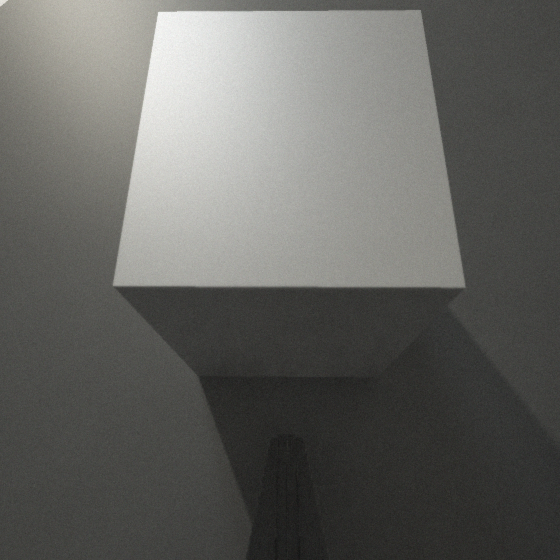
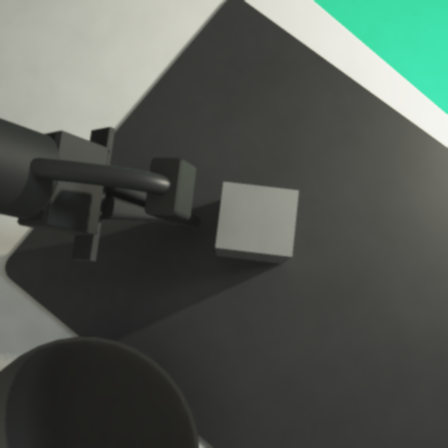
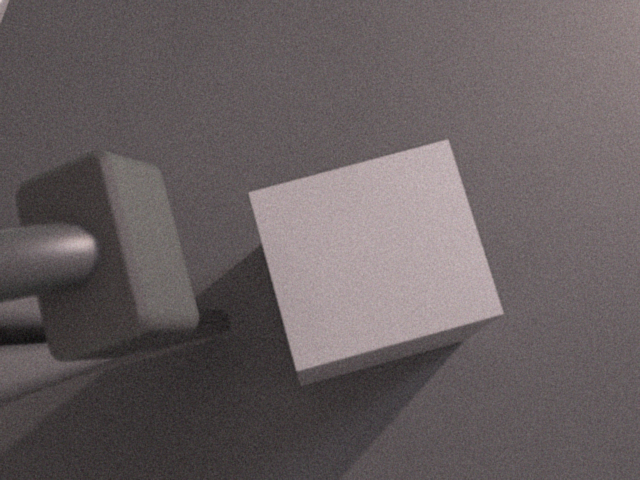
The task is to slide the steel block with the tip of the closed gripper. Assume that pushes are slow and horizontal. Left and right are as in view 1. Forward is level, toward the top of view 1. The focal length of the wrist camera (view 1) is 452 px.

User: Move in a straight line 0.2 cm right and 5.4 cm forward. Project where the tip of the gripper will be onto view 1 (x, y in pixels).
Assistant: (292, 278)

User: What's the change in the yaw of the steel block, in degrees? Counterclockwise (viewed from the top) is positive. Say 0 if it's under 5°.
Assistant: 0
